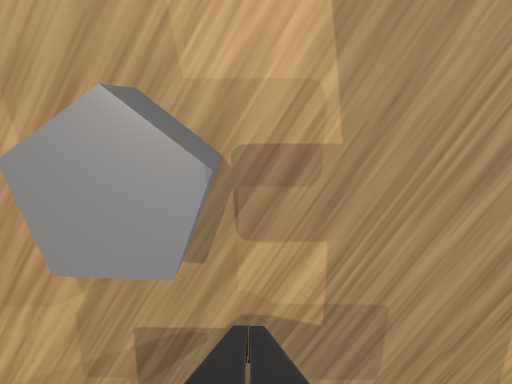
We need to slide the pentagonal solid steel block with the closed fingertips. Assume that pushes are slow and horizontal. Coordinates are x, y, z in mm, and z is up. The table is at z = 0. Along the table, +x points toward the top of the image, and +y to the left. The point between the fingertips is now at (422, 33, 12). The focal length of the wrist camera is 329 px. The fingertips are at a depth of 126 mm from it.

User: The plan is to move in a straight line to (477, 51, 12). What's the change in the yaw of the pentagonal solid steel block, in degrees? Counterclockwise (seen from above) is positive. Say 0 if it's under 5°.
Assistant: 16
